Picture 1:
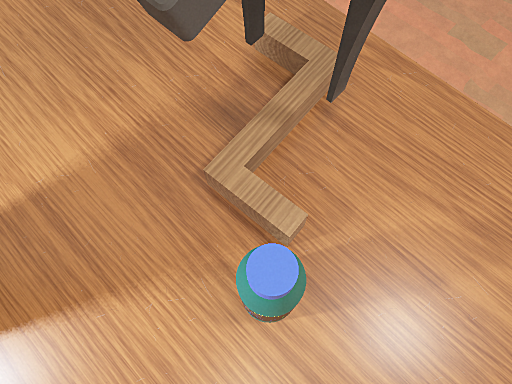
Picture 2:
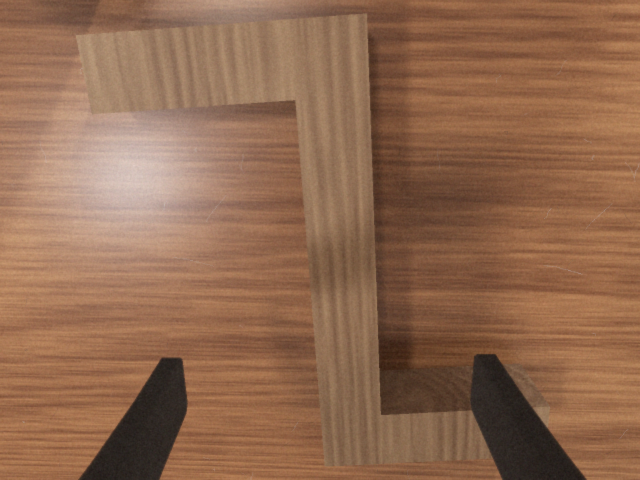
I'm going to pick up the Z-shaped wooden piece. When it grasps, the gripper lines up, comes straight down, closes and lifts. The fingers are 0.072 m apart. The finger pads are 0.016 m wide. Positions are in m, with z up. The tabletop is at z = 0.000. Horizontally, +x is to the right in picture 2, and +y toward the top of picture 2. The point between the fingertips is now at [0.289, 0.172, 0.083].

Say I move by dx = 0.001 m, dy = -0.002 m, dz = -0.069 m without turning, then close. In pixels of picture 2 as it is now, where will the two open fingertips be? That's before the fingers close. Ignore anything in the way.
[236, 281] and [424, 278]

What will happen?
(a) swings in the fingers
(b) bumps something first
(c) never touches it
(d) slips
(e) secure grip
e

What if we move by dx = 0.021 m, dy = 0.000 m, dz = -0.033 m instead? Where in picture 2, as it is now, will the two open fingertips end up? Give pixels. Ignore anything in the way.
[280, 321] and [510, 318]

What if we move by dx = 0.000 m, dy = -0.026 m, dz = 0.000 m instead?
[193, 466] and [462, 464]

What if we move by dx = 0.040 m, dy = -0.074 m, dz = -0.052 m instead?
[335, 465] and [517, 463]

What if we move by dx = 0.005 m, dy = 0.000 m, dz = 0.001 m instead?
[204, 383] and [493, 380]

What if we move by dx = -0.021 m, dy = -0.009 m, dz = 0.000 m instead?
[107, 412] and [387, 409]
